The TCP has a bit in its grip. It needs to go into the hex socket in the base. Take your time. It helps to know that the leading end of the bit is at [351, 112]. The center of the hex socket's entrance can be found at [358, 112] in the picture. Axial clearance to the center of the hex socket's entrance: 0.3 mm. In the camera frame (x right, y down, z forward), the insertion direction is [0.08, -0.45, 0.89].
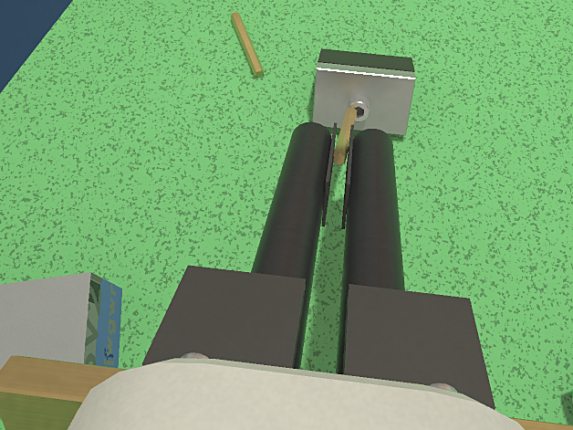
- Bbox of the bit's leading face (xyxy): [346, 106, 357, 117]
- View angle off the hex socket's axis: 26°
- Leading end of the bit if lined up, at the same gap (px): [358, 112]
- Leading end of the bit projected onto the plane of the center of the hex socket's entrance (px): [351, 111]

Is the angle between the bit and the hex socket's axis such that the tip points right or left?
Right

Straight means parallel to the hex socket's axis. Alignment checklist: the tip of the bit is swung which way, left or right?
right

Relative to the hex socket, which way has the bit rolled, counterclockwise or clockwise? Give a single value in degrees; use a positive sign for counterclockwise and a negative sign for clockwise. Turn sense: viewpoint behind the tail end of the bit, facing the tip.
0
